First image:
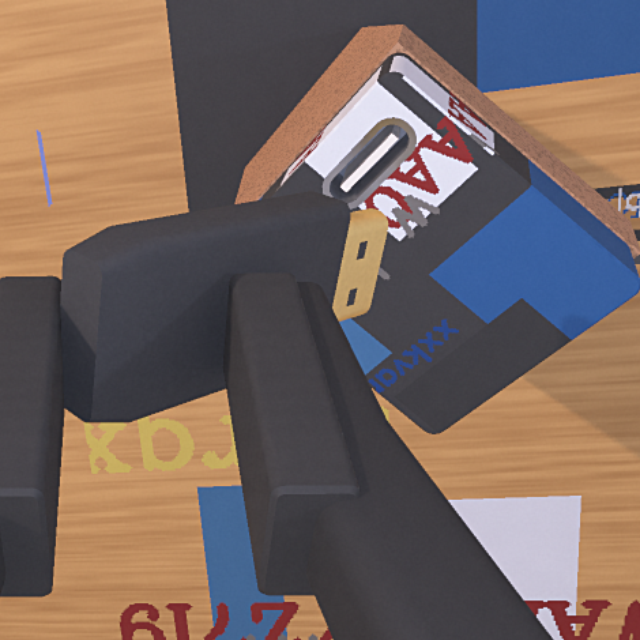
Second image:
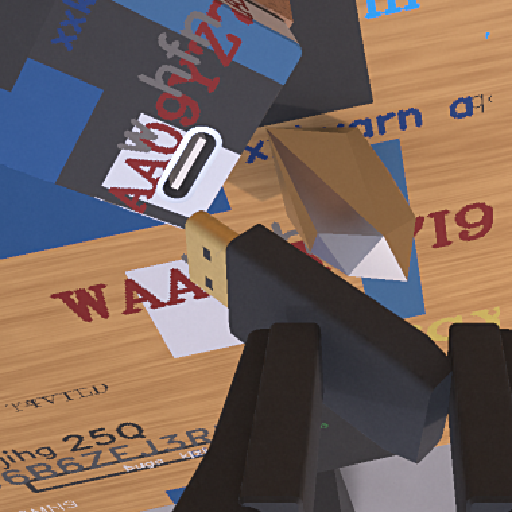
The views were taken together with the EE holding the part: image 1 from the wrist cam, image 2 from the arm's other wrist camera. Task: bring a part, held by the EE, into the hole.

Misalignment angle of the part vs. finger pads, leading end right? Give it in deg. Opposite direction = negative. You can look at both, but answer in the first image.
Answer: 50
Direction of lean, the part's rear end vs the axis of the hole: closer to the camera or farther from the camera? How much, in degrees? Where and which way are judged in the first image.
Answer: Closer, 6 degrees
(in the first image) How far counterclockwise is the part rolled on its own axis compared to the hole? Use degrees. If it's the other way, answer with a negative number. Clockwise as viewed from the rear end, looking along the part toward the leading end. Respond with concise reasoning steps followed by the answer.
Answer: Across its leading end, its midline runs from [354, 312] to [377, 209]
Matched to the hole, that would run from [332, 293] to [402, 227]
So it's rolled about 35° counterclockwise
Answer: 35
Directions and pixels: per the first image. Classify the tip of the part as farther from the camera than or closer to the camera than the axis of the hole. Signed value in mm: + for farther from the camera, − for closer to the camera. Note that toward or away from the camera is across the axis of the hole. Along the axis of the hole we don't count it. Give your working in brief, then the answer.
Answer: The first image: leading end at [365, 262], hole at [368, 165]
The second image: leading end at [197, 246], hole at [189, 165]
Let g be the gap along the axis, d the offset away from the first image's camera, and s the offset to the right in the first image
s ≈ 3.4 mm
In the first image it looks 13.2 mm out along the axis: 0.33 g + 0.94 d - 0.03 s = 13.2
In the second image it looks 13.5 mm out along the axis: 0.51 g - 0.84 d - 0.19 s = 13.5
Solving: g = 32.3 mm, d = 2.8 mm
Answer: 2.8
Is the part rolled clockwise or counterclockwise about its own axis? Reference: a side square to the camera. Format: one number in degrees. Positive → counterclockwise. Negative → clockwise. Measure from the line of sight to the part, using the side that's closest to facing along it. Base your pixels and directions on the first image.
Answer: -31
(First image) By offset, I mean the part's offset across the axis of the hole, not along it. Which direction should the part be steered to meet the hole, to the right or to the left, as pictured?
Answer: It should be steered to the left.
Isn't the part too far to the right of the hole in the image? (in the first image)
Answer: Yes
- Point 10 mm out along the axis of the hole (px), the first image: [362, 185]
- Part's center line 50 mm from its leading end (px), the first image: [92, 334]
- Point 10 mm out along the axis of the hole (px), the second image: [197, 191]
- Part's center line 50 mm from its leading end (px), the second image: [425, 409]
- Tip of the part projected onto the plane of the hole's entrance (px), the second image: [171, 155]
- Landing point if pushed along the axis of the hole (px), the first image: [384, 183]
